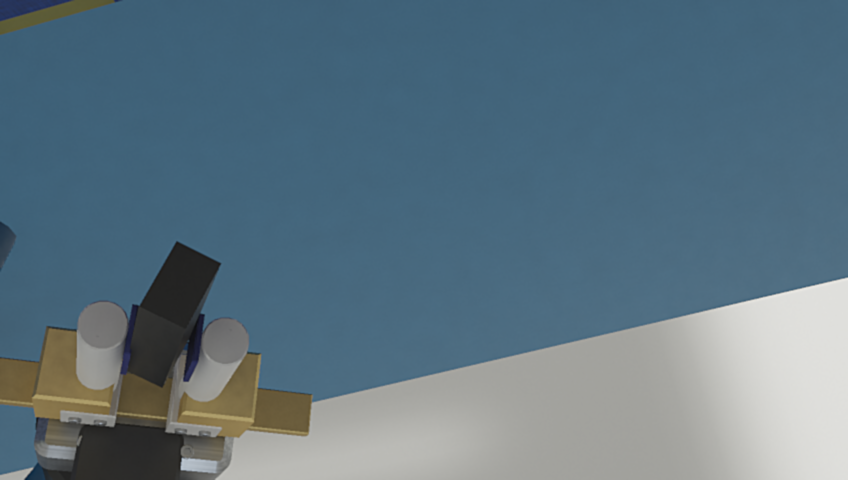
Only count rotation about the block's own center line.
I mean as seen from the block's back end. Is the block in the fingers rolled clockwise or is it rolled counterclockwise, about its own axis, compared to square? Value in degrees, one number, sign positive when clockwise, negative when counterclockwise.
-19
